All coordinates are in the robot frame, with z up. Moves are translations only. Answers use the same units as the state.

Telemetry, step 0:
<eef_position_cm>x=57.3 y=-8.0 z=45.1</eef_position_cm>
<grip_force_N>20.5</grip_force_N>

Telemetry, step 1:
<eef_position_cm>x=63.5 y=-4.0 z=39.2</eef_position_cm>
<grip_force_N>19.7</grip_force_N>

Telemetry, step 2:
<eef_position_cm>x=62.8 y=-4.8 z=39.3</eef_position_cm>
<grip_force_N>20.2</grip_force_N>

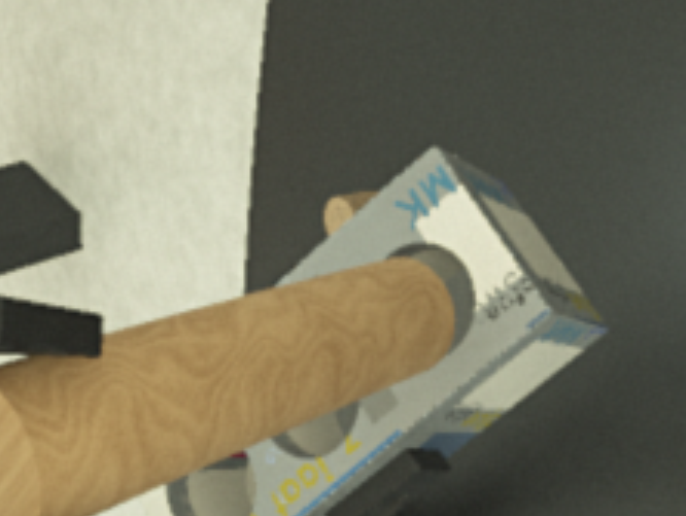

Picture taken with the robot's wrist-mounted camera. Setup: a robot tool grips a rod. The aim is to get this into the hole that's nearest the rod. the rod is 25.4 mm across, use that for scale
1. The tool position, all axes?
x=62.8 y=-4.8 z=39.3
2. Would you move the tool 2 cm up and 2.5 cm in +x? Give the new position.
x=65.3 y=-4.8 z=41.3
